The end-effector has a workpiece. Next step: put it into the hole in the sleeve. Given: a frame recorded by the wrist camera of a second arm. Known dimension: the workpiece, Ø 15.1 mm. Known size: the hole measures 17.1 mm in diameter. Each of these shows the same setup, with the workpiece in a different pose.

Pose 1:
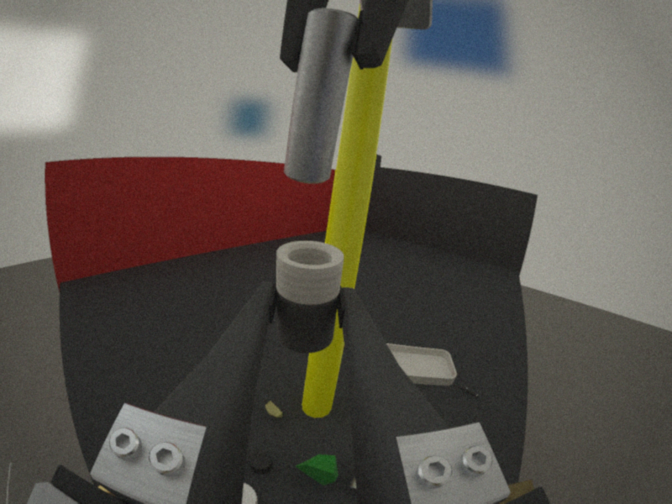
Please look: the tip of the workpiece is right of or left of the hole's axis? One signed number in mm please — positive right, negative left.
-3

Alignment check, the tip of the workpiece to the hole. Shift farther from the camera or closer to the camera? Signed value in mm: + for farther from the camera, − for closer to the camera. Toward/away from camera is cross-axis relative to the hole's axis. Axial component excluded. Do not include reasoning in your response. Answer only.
+5

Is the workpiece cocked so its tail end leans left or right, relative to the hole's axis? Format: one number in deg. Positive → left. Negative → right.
-4
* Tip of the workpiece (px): (306, 176)
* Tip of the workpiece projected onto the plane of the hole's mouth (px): (301, 258)
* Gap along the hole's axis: 30 mm

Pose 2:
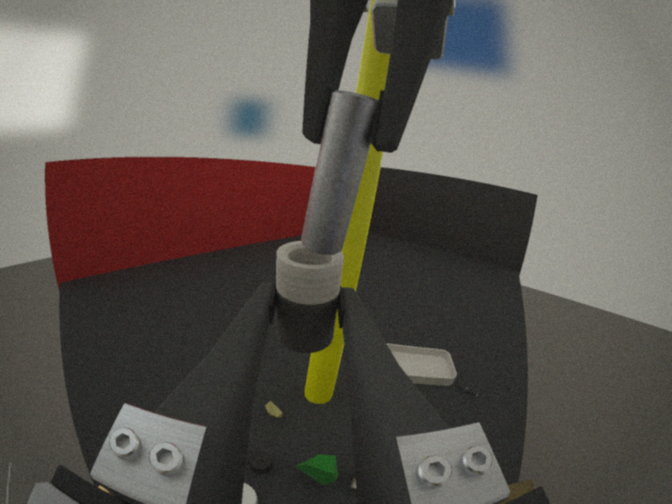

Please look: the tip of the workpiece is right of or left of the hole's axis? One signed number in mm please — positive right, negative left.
+4

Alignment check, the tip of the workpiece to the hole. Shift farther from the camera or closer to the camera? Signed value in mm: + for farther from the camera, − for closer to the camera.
+4

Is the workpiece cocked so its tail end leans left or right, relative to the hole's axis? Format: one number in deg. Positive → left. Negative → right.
-7
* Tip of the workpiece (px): (321, 245)
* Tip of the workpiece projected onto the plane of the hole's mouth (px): (320, 258)
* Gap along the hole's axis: 5 mm

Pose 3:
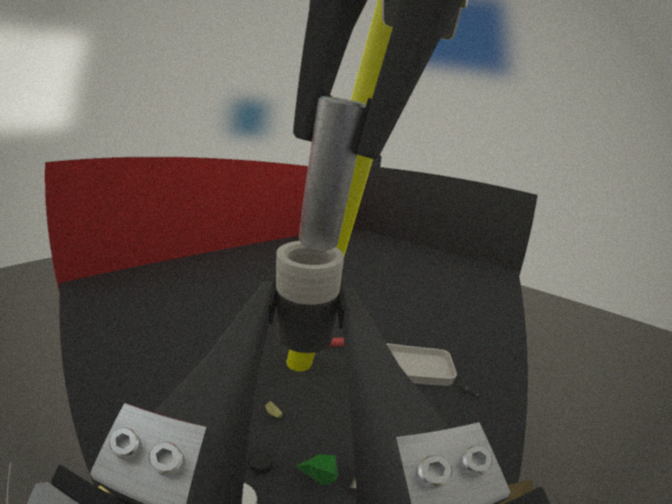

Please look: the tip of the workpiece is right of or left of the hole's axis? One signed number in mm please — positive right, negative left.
+3

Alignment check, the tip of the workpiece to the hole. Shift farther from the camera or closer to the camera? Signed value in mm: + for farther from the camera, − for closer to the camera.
-3

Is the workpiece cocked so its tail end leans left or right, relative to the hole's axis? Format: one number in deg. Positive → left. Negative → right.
-4
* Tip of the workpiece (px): (318, 241)
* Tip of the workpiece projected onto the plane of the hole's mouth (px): (317, 251)
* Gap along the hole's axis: 4 mm
